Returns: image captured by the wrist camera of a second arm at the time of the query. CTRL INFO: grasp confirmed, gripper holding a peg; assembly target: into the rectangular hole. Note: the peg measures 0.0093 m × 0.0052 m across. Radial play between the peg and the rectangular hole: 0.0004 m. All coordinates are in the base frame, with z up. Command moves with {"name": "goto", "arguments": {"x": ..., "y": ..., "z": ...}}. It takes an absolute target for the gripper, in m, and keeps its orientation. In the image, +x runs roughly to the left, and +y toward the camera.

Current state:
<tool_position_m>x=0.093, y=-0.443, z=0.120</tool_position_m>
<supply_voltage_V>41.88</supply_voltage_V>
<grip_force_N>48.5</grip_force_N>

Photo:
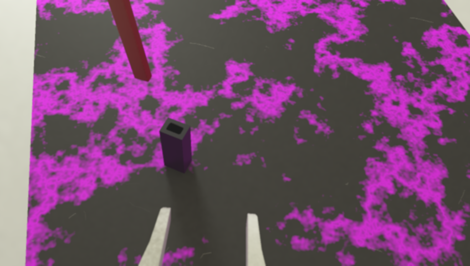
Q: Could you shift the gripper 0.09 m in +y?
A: {"name": "goto", "arguments": {"x": 0.093, "y": -0.353, "z": 0.120}}
